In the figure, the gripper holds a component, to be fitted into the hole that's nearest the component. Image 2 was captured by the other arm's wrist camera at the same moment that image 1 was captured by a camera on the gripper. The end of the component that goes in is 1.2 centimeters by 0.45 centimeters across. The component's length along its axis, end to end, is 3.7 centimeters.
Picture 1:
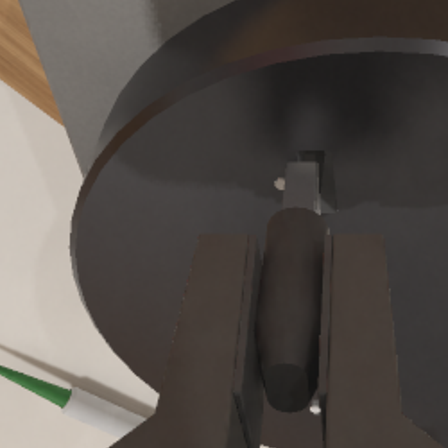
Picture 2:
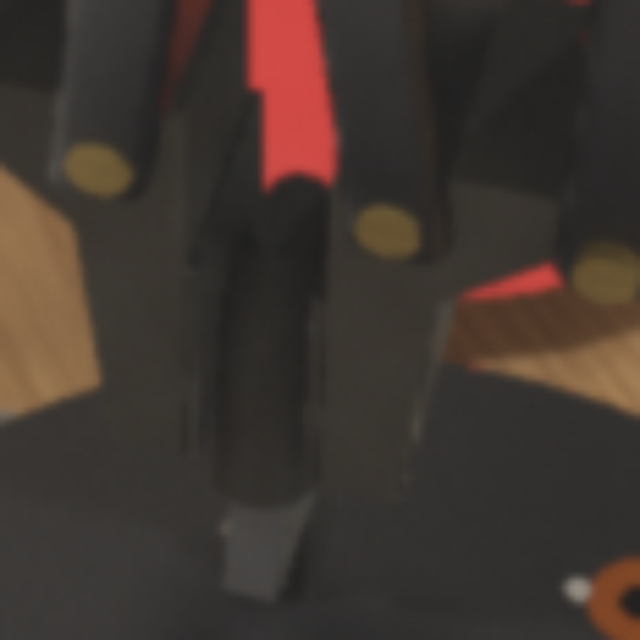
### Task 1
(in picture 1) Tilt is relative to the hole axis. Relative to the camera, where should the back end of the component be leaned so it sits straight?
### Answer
Away from the camera
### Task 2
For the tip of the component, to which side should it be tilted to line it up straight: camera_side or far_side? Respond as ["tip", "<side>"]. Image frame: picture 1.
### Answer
["tip", "camera_side"]
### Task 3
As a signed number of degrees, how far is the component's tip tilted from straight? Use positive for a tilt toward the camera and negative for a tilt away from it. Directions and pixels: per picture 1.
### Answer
-4°
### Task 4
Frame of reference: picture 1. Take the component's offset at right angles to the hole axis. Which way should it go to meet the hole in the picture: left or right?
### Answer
Right
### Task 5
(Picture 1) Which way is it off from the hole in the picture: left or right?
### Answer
Left
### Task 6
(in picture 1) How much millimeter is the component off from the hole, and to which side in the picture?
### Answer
1.8 mm to the left
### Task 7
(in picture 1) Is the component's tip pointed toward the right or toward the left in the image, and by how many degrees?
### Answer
Toward the left, 2°
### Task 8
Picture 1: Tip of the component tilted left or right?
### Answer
Left
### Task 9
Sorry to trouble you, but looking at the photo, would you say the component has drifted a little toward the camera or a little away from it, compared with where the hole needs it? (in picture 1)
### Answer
away
